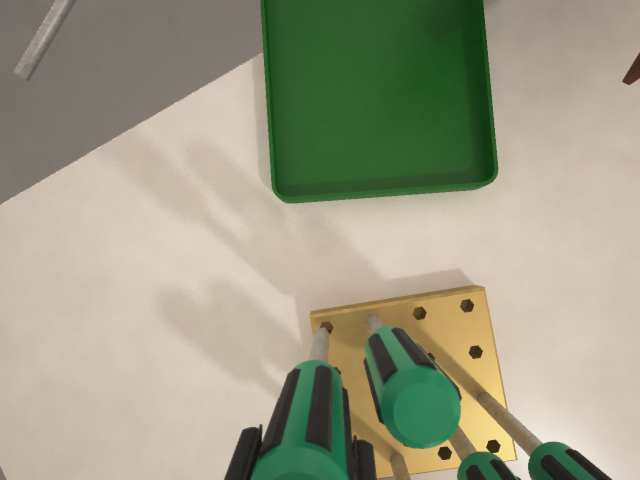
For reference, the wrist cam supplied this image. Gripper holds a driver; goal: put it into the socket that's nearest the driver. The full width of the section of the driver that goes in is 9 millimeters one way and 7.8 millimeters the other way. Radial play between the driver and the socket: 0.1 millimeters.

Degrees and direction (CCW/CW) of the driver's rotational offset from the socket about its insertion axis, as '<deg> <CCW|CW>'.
9 CW

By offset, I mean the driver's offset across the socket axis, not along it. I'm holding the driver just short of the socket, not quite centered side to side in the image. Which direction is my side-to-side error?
Leftward.
